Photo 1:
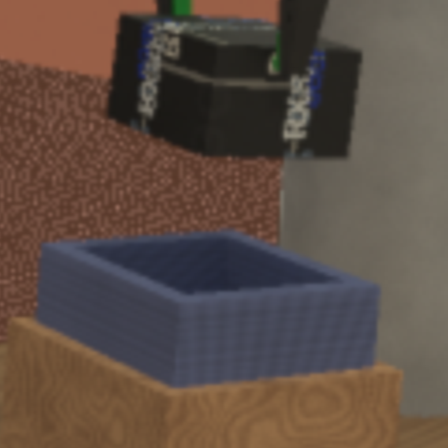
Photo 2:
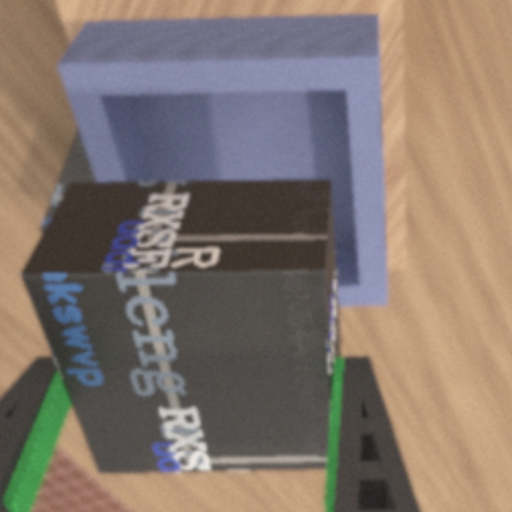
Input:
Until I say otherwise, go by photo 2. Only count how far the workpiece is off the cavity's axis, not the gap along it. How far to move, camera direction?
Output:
2 mm away from the camera.
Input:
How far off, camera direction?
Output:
2 mm too close to the camera.
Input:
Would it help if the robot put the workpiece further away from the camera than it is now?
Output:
Yes
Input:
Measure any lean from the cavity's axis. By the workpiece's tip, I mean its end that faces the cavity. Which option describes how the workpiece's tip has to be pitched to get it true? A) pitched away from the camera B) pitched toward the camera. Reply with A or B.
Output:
B
